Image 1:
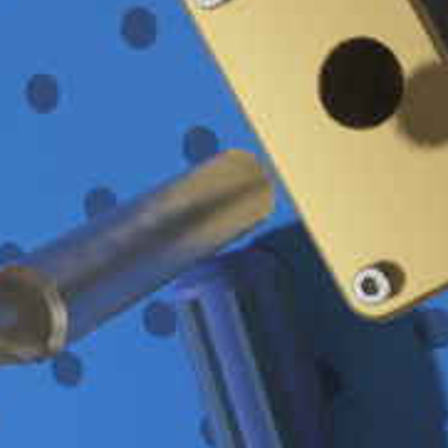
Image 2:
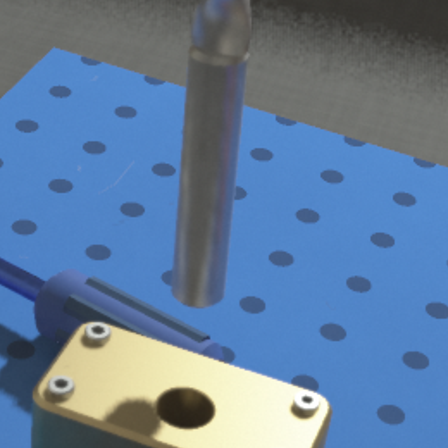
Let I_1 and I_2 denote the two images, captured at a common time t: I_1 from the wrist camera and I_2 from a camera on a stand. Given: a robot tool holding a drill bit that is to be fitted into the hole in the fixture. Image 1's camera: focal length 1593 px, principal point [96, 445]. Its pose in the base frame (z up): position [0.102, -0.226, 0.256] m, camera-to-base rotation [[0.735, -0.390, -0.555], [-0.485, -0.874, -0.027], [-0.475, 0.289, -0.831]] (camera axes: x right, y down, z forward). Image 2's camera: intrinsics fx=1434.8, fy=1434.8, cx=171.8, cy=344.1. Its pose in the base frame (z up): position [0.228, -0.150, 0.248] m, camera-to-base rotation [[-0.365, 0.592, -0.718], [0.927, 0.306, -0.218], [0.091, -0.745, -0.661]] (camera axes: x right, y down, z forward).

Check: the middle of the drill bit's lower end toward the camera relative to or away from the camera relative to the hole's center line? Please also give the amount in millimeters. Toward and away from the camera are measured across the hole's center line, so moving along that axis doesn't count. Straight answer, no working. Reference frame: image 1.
Away, 14 mm
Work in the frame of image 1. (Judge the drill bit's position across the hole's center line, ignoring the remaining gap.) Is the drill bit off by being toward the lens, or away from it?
Away from the lens, 14 mm.
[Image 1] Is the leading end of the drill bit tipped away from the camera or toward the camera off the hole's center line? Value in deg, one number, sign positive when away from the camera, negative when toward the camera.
-3.9
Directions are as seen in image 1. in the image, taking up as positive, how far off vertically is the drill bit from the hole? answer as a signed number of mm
-8 mm
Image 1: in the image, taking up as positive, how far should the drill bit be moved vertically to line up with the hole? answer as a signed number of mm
+8 mm
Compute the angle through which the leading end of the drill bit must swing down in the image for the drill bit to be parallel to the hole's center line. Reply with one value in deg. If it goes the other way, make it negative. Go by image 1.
4.5
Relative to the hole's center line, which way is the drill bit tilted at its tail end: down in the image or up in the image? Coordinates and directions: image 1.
Down
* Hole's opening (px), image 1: [360, 83]
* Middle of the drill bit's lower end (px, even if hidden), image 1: [240, 188]
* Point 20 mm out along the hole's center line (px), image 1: [305, 100]
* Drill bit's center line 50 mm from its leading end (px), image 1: [35, 306]
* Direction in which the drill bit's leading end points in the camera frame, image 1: [0.50, -0.38, 0.78]
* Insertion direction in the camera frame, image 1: [0.47, -0.29, 0.83]
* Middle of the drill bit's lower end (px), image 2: [197, 296]
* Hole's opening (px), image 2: [185, 407]
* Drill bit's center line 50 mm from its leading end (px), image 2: [217, 65]
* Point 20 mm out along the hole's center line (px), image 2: [195, 332]
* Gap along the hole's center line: 16 mm
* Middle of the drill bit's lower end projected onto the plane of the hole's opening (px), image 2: [189, 355]
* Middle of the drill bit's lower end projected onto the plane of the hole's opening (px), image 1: [287, 170]
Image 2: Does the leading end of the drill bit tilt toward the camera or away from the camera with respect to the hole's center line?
Toward
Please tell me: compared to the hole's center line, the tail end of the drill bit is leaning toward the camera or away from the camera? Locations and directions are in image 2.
Away
